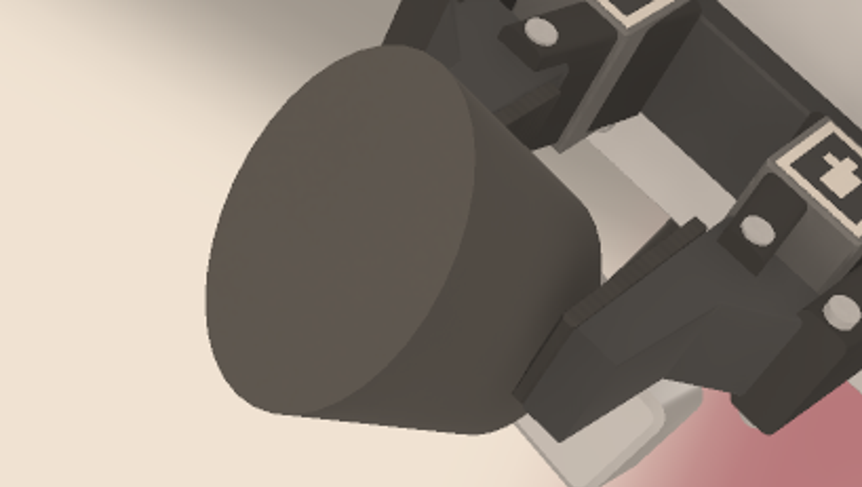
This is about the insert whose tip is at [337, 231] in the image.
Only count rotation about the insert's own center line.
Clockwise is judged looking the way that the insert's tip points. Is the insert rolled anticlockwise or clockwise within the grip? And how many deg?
17° clockwise
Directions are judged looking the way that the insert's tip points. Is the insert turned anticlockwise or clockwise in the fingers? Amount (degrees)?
17° clockwise
